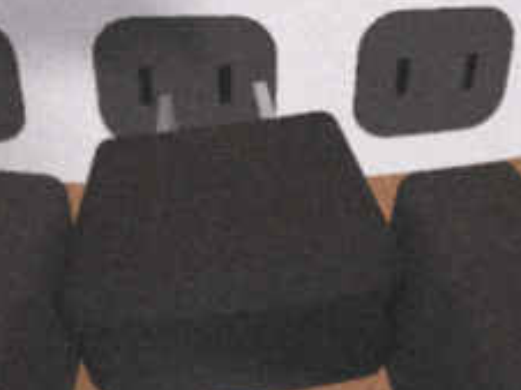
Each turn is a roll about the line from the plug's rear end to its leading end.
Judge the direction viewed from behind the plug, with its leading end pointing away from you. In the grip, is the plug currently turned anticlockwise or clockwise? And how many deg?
7° anticlockwise
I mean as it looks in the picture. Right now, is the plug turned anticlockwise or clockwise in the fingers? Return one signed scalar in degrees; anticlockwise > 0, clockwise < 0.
7
